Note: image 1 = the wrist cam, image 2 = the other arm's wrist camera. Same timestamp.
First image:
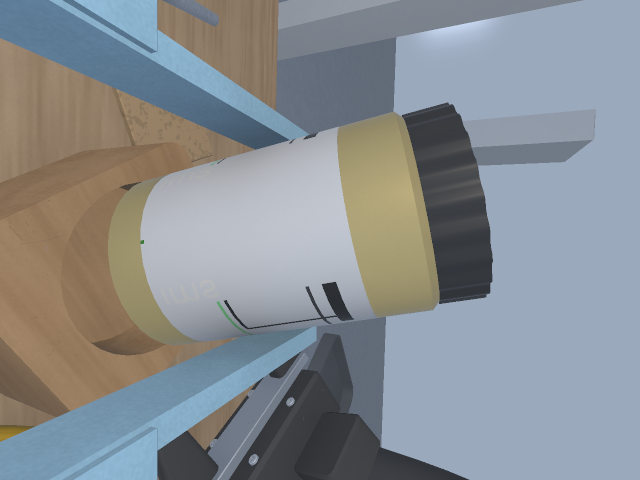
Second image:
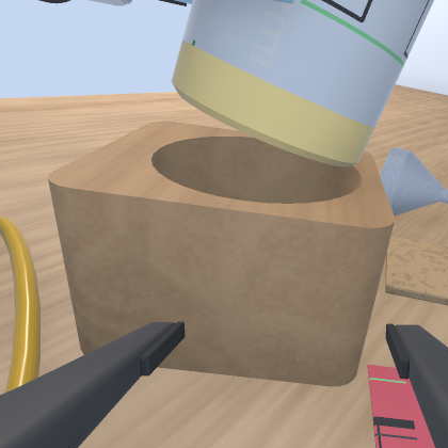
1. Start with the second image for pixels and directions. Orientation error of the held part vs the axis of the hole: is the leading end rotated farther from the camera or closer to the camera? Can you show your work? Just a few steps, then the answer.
If it were straight, the held part would be seen about 78° from end-on
It's seen about 82° from end-on
Its rear end leans 82 - 78 = 4° farther from the camera, so its leading end points closer to the camera
Answer: closer

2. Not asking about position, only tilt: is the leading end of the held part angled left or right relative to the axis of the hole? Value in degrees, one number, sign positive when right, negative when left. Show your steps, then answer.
Leading end at (268, 127)
30 mm back along its center line: (307, 22)
If it were straight, that would be at (277, 12)
The difference has a component of 31.0 px right
At about 3.74 px/mm, that's 31.0 / 3.74 = 8.3 mm
Its rear end leans asin(8.3 / 30) = 16° that way, so its leading end points left
Answer: -16

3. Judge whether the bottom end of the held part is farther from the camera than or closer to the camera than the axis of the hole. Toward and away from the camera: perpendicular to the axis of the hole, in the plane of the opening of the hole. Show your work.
The second image: leading end at (268, 127), hole at (261, 163)
The first image: leading end at (173, 261), hole at (153, 267)
Let g be the gap along the axis, d the offset away from the second image's camera, and s the offset to the right in the second image
s ≈ 1.4 mm
In the second image it looks 10.8 mm out along the axis: 0.96 g + 0.29 d = 10.8
In the first image it looks 5.9 mm out along the axis: 0.65 g - 0.57 d + 0.5 s = 5.9
Solving: g = 10.4 mm, d = 2.8 mm
Answer: farther
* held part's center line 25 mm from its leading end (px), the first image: (236, 248)
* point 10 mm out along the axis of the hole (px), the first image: (173, 269)
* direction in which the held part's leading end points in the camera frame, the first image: [-0.95, 0.19, 0.24]
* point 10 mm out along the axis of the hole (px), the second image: (263, 130)
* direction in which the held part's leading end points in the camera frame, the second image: [-0.40, 0.85, 0.35]
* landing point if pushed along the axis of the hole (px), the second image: (266, 161)
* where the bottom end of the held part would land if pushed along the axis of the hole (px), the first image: (152, 259)
